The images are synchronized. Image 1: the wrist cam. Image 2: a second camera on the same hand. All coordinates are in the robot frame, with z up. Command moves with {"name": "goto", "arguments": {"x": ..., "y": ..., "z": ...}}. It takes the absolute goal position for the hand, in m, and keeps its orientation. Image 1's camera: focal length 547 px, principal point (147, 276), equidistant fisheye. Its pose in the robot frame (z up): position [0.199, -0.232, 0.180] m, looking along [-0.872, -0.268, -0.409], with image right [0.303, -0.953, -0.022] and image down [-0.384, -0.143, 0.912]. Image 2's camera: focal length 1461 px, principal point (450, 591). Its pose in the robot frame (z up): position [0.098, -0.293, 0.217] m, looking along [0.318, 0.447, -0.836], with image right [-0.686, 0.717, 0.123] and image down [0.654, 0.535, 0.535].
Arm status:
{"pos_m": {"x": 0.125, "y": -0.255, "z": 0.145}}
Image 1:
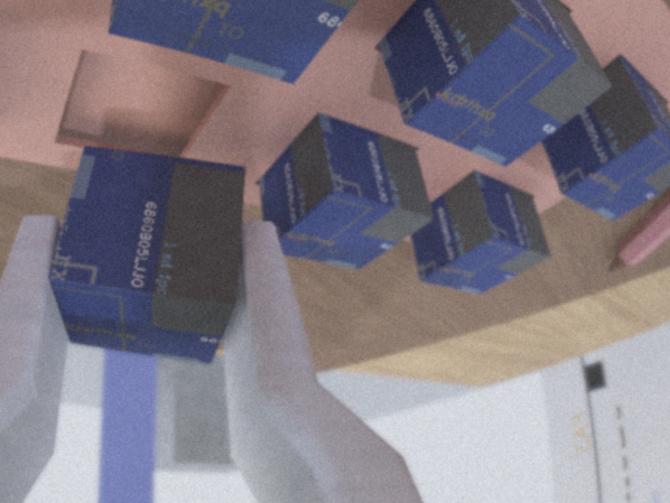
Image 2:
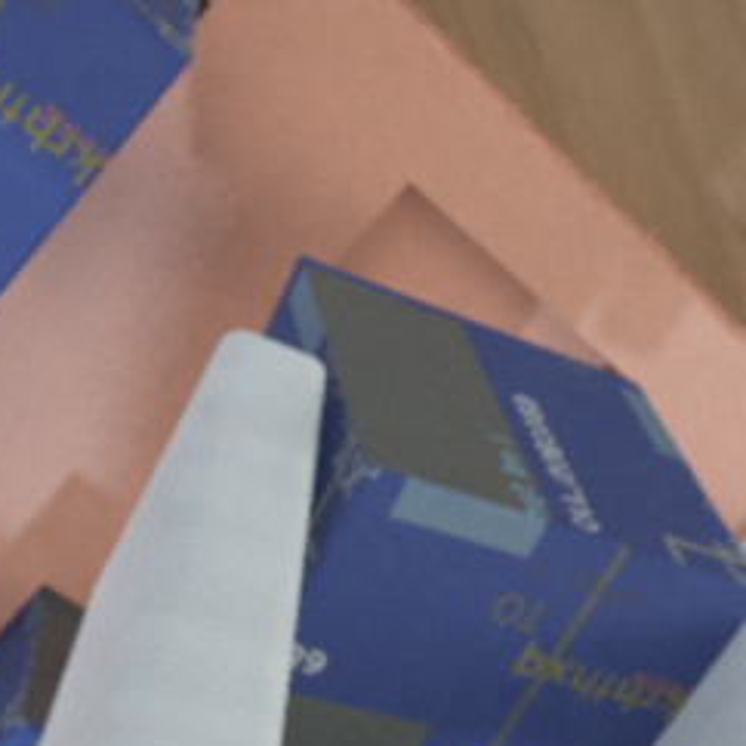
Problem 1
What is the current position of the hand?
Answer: {"x": 0.125, "y": -0.255, "z": 0.145}
